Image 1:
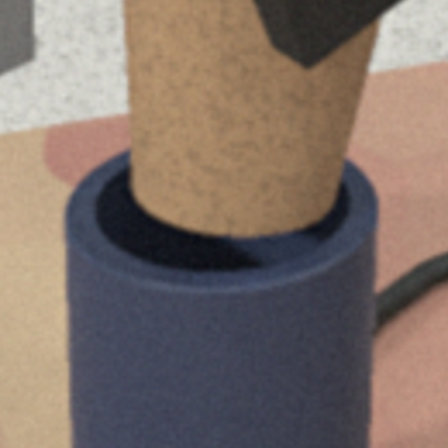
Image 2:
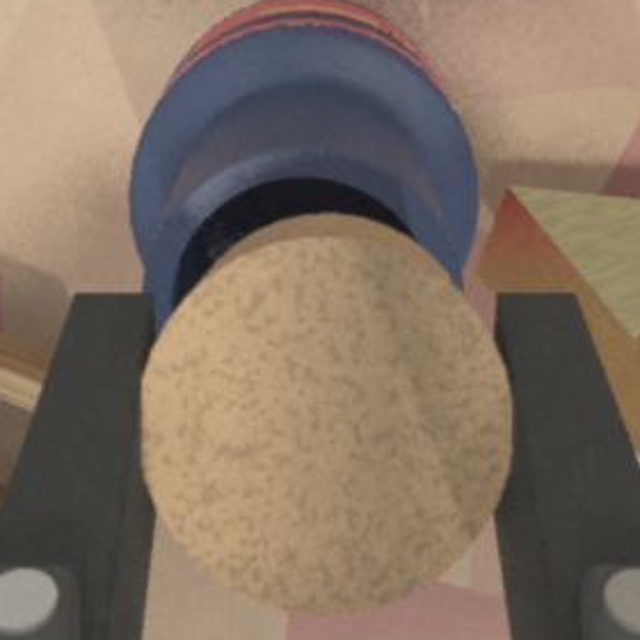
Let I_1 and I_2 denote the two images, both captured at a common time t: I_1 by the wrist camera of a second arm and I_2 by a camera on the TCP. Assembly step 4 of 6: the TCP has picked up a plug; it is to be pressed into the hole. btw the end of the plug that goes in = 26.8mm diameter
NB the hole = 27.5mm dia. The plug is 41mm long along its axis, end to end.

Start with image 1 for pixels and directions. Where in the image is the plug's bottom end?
[234, 189]
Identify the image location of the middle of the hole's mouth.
[224, 203]
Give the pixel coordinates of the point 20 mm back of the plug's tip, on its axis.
[252, 18]
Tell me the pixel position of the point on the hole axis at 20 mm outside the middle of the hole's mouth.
[224, 40]
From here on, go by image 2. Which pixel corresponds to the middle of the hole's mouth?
[302, 306]
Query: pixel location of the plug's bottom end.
[329, 320]
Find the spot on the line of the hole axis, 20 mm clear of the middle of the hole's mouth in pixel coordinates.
[302, 373]
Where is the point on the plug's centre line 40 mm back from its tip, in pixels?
[325, 421]
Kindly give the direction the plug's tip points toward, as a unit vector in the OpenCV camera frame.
[0.02, 0.01, 1.00]
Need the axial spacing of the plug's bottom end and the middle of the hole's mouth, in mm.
3.2 mm
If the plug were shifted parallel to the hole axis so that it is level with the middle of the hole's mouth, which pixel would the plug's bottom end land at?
[328, 310]
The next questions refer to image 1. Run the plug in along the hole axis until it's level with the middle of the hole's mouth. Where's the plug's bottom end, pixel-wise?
[234, 214]
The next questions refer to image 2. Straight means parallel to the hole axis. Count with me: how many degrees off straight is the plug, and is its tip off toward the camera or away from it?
7 degrees, away from the camera.
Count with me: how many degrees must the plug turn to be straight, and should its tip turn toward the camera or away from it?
7 degrees, toward the camera.
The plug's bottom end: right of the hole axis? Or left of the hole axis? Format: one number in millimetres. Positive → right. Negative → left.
2.7
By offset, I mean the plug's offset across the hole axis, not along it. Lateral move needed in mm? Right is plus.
-2.7 mm
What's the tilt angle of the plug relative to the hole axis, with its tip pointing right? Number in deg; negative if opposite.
1
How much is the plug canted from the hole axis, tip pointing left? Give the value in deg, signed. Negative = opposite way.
-1
